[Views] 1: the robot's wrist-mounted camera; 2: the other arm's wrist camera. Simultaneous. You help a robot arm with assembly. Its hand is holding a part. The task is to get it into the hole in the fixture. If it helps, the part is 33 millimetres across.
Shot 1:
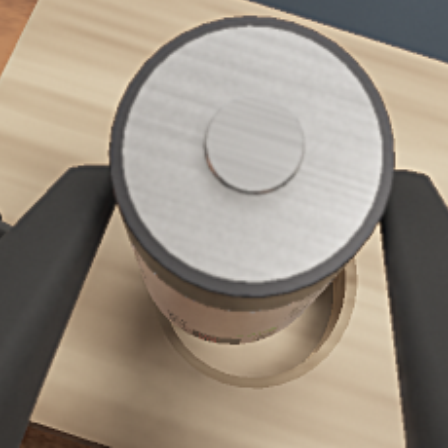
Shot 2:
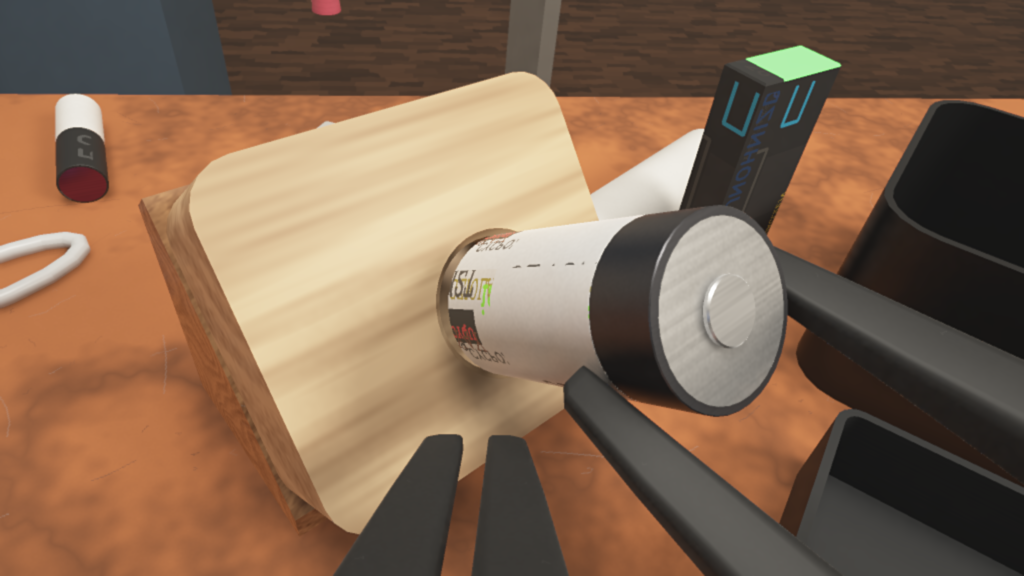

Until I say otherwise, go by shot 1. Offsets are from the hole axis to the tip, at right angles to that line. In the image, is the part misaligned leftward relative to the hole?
Yes
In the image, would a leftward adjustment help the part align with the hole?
No
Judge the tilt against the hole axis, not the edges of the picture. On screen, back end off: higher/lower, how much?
Lower, 2°
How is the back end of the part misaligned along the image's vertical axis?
Tilted down
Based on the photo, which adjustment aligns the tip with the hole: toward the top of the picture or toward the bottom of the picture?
Down
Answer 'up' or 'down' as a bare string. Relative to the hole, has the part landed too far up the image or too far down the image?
up
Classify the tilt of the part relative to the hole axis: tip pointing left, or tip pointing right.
Right
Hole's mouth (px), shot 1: [255, 274]
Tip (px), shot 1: [234, 242]
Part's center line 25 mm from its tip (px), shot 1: [240, 212]
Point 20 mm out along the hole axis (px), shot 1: [266, 252]
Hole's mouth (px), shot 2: [503, 302]
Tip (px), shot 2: [510, 304]
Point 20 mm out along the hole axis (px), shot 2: [551, 300]
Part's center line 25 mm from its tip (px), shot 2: [578, 306]
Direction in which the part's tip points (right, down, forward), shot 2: [-0.55, 0.00, 0.83]
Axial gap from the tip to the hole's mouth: 11.8 mm
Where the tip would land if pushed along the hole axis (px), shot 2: [483, 305]
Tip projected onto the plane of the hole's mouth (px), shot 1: [230, 256]
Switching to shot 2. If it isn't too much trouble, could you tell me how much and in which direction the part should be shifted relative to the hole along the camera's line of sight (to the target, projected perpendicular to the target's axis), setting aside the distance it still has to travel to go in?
5.8 mm away from the camera
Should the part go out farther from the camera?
Yes
